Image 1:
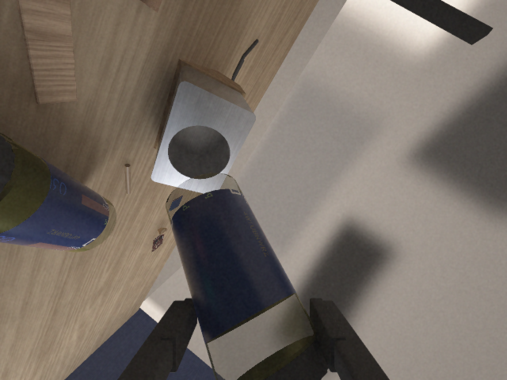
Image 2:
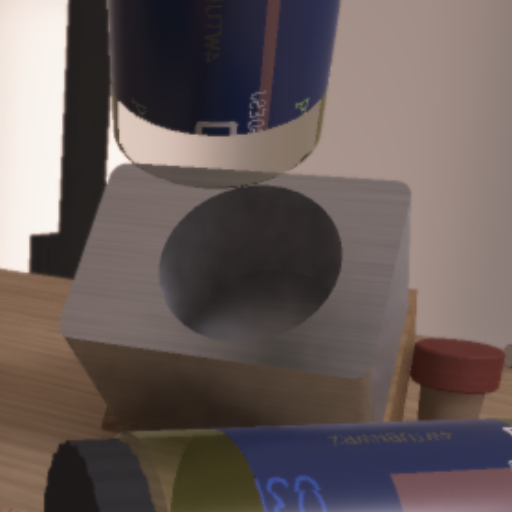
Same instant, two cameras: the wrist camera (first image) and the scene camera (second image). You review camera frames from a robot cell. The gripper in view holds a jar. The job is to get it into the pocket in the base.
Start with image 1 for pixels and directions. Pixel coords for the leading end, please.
(203, 196)

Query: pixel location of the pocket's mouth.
(200, 154)

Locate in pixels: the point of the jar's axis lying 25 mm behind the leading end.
(213, 221)

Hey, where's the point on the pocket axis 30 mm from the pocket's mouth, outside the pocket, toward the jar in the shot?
(201, 170)

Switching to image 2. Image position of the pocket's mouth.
(247, 261)

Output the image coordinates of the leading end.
(215, 130)

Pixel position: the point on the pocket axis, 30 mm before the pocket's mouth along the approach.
(235, 210)

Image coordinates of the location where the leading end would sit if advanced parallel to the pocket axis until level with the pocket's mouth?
(247, 261)

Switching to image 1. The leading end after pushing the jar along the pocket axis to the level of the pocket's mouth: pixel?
(200, 154)

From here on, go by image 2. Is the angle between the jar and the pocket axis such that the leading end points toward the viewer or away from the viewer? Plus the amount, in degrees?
toward, 15°

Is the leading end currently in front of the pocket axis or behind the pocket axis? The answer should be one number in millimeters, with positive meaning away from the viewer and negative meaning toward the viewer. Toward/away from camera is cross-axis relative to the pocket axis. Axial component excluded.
0.0

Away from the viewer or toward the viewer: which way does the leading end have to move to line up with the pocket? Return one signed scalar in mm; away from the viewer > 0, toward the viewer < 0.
0.0

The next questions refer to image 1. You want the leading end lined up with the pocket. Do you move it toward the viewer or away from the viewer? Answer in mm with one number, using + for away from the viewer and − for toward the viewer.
0.1

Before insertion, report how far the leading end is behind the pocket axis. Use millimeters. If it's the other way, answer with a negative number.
-0.1
